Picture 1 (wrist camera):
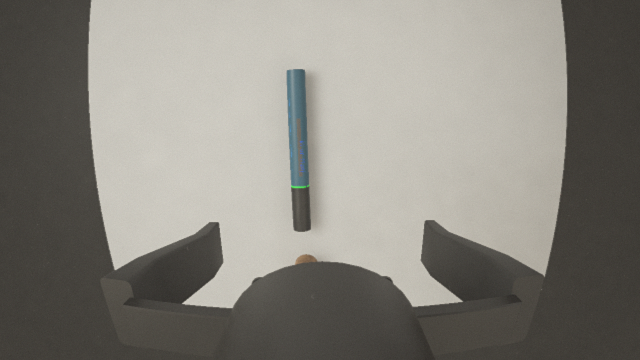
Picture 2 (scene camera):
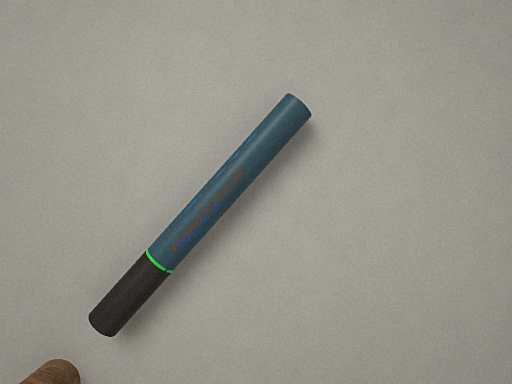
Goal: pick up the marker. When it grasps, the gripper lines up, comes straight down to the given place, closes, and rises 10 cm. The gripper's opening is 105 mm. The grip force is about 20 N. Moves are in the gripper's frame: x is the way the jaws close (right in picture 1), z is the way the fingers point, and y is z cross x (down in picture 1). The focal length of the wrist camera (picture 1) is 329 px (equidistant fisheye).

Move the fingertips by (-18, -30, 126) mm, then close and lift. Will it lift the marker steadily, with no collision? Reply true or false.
true

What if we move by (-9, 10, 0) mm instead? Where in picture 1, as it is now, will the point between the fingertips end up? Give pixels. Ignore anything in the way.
(305, 262)

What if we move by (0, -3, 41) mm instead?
(321, 213)

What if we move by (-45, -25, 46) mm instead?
(249, 177)

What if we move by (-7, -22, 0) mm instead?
(306, 203)

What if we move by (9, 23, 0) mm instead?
(339, 283)

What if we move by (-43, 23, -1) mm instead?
(242, 283)

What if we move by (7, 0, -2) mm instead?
(335, 245)
